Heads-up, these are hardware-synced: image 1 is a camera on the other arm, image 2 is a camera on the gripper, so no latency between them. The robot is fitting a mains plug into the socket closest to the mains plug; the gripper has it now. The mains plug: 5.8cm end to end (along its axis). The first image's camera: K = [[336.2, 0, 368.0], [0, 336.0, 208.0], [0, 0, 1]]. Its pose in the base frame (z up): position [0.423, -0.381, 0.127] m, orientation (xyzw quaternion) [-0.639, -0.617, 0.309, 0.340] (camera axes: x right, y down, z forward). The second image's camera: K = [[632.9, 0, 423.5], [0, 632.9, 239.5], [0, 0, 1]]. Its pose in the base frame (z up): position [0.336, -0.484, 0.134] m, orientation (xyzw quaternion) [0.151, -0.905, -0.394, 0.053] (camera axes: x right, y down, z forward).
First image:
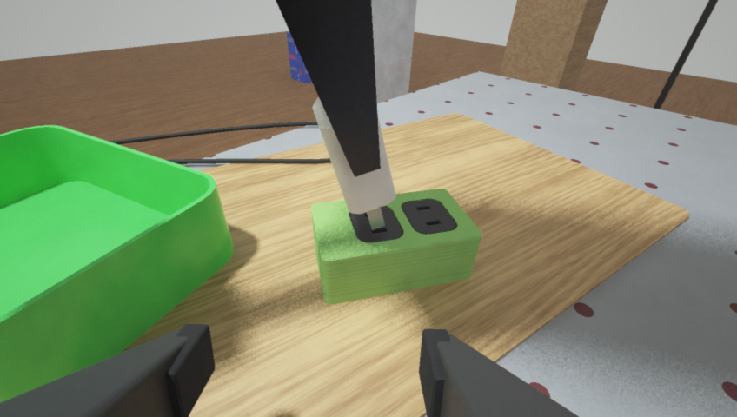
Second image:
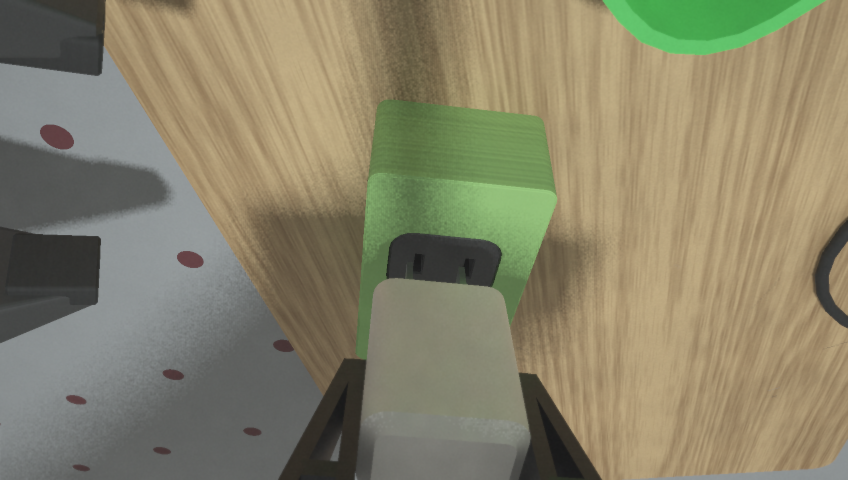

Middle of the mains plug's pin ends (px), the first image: (374,219)
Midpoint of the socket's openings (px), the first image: (375,222)
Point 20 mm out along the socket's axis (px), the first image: (377,186)
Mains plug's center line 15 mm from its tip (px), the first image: (367,194)
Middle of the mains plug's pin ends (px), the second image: (434,274)
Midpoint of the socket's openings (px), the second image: (442,266)
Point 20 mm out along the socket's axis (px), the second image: (442,331)
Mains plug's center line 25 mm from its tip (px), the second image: (436,341)
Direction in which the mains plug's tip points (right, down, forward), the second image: [-0.01, -0.53, 0.85]
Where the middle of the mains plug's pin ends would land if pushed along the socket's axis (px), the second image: (434,262)
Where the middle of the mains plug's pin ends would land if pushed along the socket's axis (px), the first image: (374,225)
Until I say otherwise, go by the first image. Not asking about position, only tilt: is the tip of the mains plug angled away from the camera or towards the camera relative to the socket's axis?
Away
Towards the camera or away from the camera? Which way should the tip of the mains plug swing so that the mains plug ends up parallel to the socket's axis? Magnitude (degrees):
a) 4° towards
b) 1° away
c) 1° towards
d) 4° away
a
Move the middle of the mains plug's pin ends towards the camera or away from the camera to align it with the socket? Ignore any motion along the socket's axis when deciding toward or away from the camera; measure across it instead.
Away
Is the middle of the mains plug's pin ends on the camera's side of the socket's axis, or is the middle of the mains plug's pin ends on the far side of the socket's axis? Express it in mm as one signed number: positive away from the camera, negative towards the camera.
-2.5
